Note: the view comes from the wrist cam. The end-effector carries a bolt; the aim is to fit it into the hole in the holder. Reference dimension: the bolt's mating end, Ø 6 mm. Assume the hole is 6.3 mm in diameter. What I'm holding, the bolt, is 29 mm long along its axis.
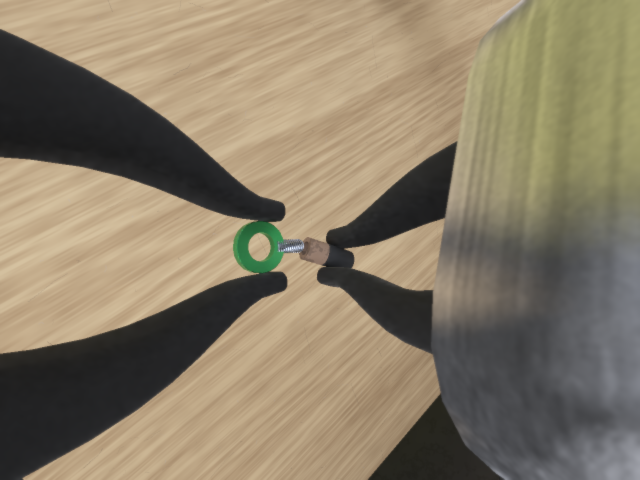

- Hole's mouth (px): x=304, y=248
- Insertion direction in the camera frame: [0.85, 0.29, 0.45]
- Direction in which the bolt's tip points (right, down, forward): [0.79, -0.01, 0.61]
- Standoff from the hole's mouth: 3 mm
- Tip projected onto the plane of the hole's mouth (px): x=306, y=247
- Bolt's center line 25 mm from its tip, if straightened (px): x=244, y=227
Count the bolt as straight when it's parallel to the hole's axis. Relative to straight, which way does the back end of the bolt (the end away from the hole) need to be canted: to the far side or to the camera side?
Far side
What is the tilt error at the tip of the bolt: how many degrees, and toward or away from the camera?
12° away from the camera
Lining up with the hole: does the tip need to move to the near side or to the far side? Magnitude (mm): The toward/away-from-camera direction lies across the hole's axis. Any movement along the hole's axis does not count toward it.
Far side, 1 mm
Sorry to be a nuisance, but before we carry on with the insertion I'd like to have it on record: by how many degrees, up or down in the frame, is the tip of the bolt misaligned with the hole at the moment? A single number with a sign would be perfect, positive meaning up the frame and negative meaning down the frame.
+16°
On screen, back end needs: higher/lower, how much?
Higher, 16°
